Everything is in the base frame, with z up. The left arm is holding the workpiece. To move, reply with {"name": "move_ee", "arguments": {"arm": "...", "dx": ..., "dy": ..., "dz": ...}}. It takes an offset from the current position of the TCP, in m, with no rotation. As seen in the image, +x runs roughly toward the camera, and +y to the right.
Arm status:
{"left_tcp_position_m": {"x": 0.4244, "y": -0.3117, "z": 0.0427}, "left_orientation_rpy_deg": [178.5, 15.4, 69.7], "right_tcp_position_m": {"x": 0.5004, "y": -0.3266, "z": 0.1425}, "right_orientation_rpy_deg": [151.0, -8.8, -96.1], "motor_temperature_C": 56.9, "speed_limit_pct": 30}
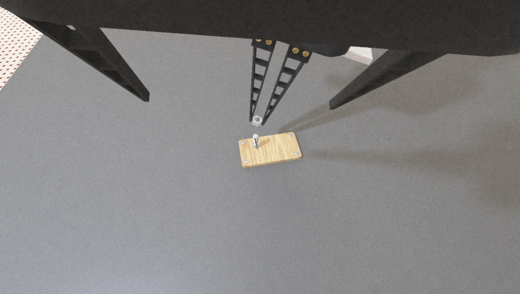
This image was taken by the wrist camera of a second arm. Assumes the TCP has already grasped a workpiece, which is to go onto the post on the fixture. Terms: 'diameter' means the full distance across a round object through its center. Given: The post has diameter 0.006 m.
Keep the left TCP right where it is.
{"name": "move_ee", "arguments": {"arm": "left", "dx": 0.0000, "dy": 0.0000, "dz": 0.0000}}
